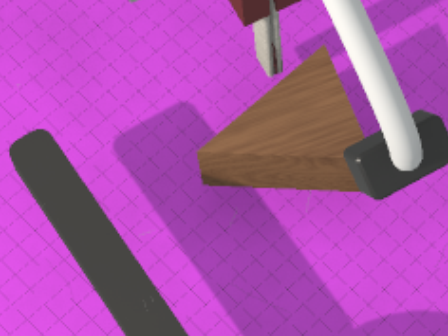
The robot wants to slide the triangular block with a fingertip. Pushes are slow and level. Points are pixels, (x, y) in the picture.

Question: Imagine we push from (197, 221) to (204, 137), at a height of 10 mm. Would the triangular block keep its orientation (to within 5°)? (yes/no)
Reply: no
